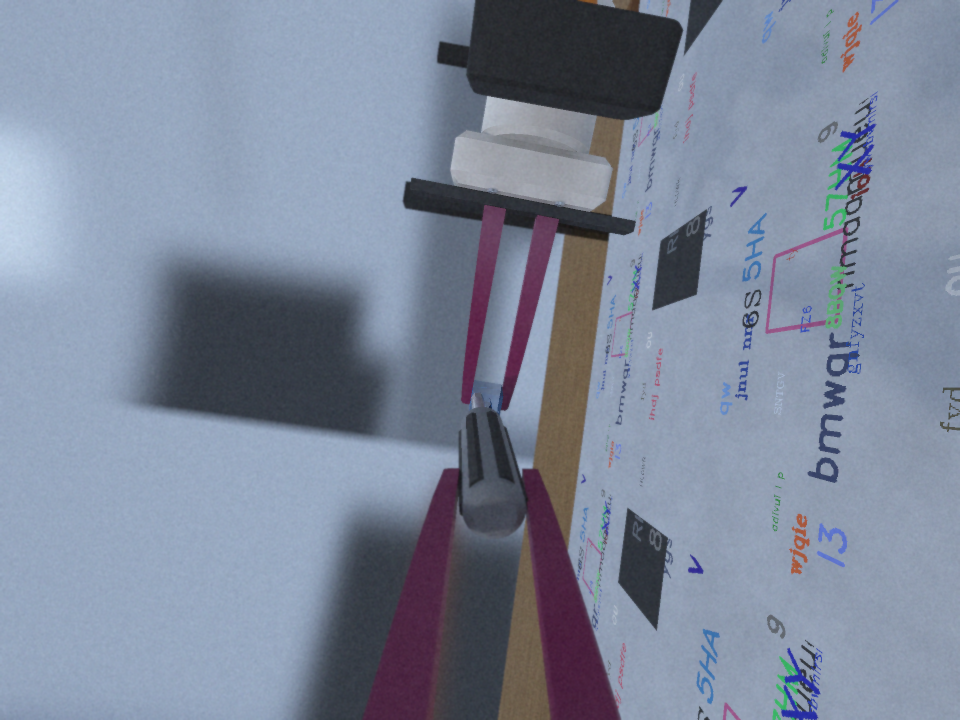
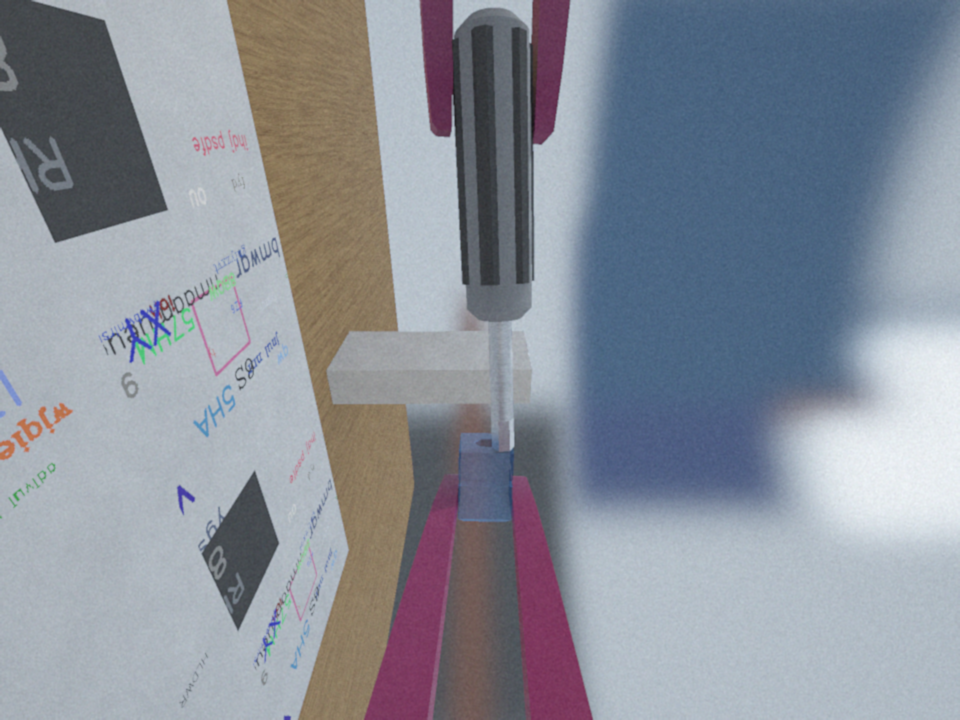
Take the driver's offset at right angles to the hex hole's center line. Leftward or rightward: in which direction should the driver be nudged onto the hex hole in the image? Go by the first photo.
Rightward
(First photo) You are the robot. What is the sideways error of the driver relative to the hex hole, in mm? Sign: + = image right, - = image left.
-4.4 mm
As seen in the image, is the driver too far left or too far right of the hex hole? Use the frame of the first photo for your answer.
Too far left
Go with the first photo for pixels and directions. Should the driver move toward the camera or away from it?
away
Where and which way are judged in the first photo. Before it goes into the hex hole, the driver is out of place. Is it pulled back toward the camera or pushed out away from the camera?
Pulled back
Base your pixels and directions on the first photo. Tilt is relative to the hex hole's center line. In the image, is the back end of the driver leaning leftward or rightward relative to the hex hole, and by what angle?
Rightward, 3.5°
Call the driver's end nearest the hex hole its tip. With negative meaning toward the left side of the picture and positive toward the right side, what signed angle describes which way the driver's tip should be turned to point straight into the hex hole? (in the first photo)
+3.5°
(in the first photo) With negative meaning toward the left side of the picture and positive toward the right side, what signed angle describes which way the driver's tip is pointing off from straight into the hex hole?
-3.5°
